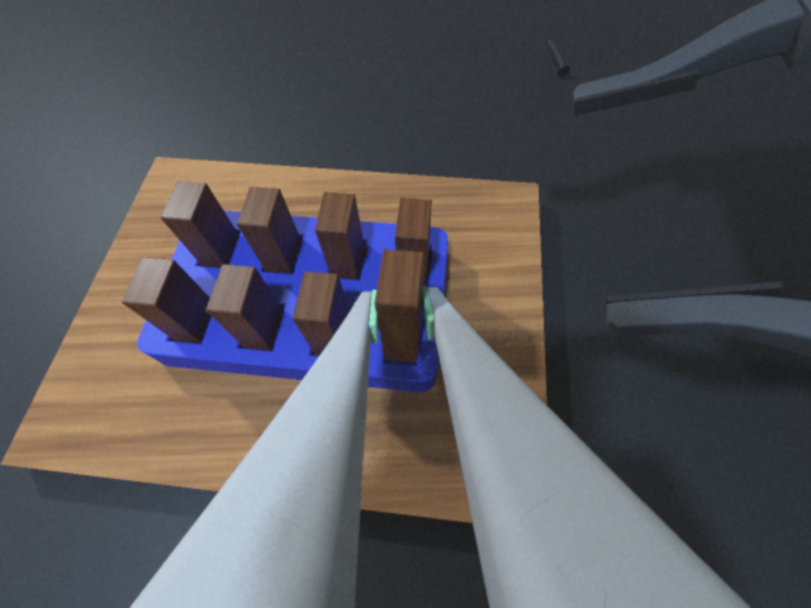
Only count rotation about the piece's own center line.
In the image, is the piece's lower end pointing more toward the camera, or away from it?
away
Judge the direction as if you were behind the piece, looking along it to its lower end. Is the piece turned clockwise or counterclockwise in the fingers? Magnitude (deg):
10 degrees clockwise
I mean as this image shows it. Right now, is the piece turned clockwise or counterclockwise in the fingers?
clockwise
